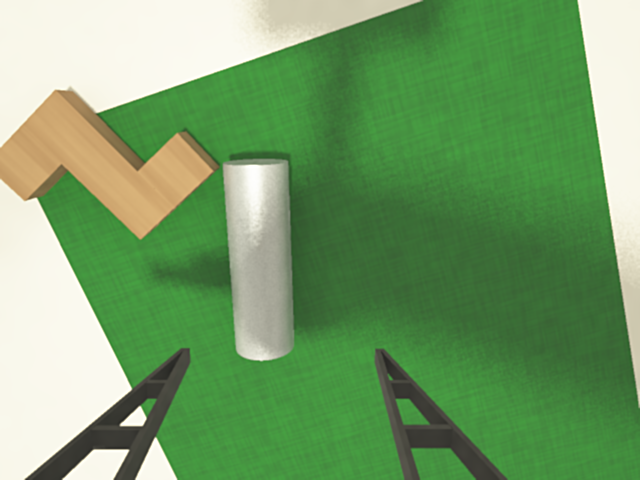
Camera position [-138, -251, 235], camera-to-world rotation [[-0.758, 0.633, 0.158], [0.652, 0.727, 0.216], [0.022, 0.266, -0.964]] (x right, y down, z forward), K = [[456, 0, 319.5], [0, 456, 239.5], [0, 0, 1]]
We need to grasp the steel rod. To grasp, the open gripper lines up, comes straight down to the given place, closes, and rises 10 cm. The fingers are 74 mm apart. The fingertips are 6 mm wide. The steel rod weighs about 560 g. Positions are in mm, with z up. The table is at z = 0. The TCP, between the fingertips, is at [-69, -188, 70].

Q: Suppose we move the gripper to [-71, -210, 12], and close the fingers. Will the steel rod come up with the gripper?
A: Yes.
